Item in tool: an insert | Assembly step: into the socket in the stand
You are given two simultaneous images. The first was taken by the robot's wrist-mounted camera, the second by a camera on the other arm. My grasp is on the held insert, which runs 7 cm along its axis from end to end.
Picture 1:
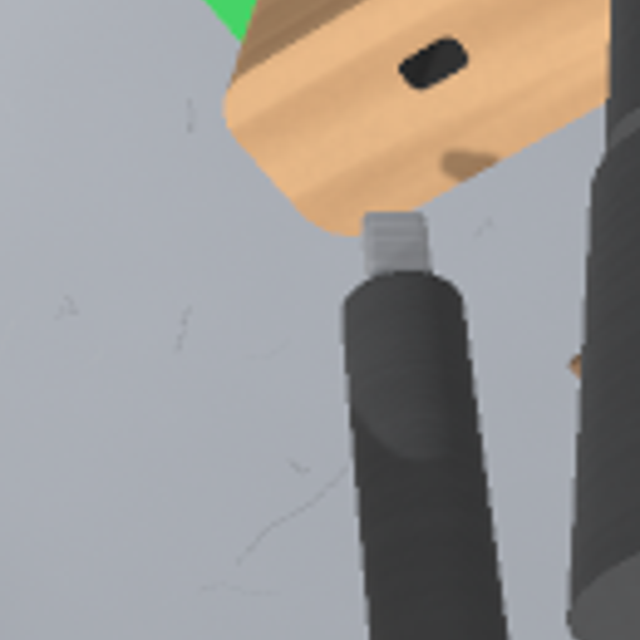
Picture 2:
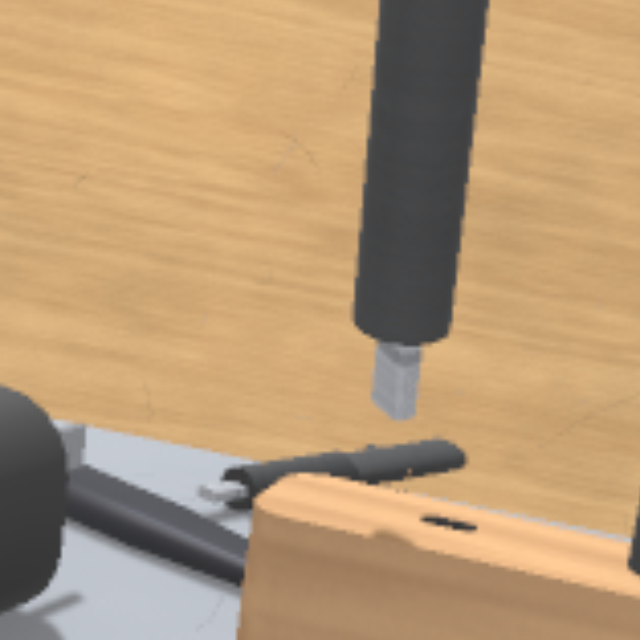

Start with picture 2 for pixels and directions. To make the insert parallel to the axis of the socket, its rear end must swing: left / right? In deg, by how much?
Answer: 2° right
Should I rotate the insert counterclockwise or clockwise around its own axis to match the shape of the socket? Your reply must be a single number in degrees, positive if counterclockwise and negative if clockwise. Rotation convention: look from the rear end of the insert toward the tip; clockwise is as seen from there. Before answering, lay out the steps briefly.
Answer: Across its tip, its midline runs from (381, 410) to (404, 405)
Matched to the socket, that would run from (389, 414) to (396, 402)
So it's rolled about 43° clockwise
Final answer: 43
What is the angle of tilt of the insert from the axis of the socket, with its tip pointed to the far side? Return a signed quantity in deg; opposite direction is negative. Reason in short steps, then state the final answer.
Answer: If it were straight, the insert would be seen about 77° from end-on
It's seen about 61° from end-on
Its rear end leans 77 - 61 = 16° to the near side, so its tip points to the far side
Final answer: 16
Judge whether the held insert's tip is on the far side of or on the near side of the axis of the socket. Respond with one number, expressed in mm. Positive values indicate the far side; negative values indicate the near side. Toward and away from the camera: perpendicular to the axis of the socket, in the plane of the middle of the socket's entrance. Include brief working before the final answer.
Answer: Picture 2: tip at (393, 408), socket at (448, 523)
Picture 1: tip at (393, 221), socket at (434, 63)
Let g be the gap along the axis, d the offset away from picture 2's camera, and s the offset to the right in picture 2
s ≈ -6.2 mm
In picture 2 it looks 8.6 mm out along the axis: 0.96 g + 0.27 d = 8.6
In picture 1 it looks -0.9 mm across the axis (right is positive): -0.83 d + 0.56 s = -0.9
Solving: g = 9.8 mm, d = -3.1 mm
Final answer: -3.1
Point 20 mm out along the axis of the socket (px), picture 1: (405, 231)
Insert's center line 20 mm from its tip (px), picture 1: (419, 462)
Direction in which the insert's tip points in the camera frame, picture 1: [-0.13, -0.70, 0.71]
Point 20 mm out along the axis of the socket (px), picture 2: (487, 291)
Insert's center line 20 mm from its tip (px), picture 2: (416, 179)
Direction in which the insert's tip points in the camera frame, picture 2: [-0.13, 0.78, 0.61]
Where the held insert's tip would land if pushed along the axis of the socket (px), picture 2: (375, 520)
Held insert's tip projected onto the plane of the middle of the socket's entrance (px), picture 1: (407, 142)
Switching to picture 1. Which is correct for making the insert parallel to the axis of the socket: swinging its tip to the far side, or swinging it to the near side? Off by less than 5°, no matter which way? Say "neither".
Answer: Far side
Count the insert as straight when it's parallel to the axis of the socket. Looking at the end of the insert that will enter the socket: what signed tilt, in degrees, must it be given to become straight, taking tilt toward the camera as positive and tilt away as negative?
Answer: -11°
